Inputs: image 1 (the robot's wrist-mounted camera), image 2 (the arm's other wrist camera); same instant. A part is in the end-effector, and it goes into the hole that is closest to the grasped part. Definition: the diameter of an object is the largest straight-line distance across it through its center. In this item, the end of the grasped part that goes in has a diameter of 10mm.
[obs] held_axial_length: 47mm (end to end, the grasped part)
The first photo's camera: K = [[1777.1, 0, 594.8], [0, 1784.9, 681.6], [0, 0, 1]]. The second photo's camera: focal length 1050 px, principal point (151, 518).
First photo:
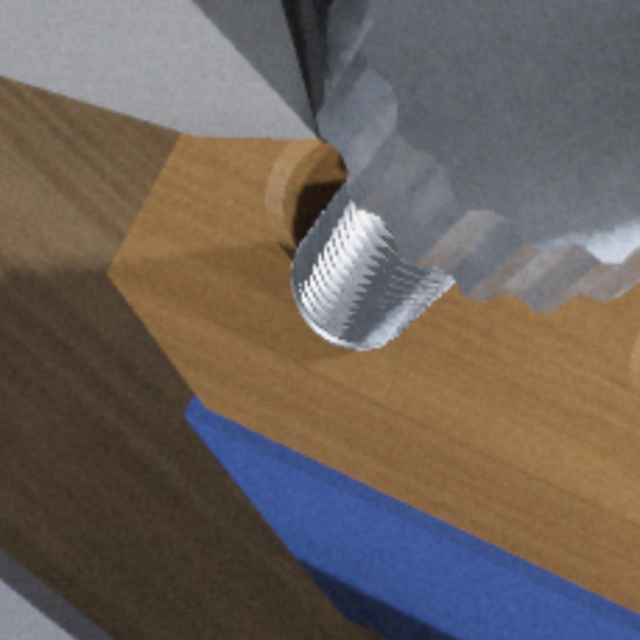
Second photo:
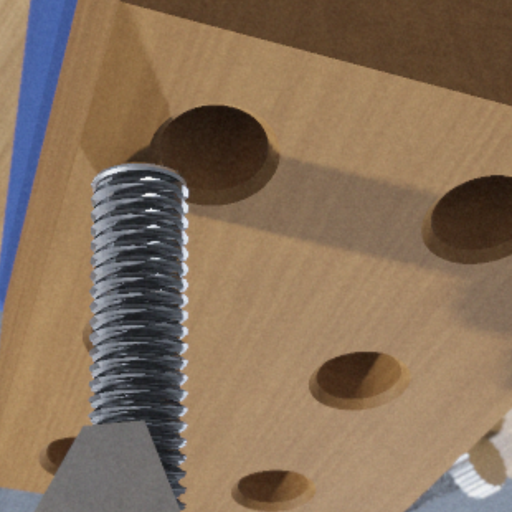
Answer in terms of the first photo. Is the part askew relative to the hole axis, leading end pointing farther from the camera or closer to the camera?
farther

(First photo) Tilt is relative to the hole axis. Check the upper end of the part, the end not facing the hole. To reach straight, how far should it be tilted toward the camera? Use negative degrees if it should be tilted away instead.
-10°

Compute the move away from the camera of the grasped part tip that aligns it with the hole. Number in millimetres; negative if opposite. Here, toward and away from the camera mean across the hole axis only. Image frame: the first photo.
7.3

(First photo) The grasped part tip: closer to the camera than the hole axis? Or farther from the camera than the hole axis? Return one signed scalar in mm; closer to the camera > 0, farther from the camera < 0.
7.3

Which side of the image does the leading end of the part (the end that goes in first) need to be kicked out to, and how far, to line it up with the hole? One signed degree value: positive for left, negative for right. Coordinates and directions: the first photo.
-20°

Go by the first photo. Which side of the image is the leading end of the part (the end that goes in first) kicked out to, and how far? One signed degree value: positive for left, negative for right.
20°
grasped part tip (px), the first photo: (352, 286)
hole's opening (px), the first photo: (353, 198)
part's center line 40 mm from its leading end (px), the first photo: (538, 81)
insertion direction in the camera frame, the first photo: [-0.01, 0.13, 0.99]
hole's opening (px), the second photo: (213, 157)
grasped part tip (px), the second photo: (139, 181)
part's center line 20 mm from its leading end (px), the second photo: (138, 373)
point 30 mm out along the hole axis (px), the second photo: (215, 403)
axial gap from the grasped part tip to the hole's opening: 1.8 mm
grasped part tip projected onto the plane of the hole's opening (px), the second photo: (140, 168)
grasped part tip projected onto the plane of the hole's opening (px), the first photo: (355, 294)
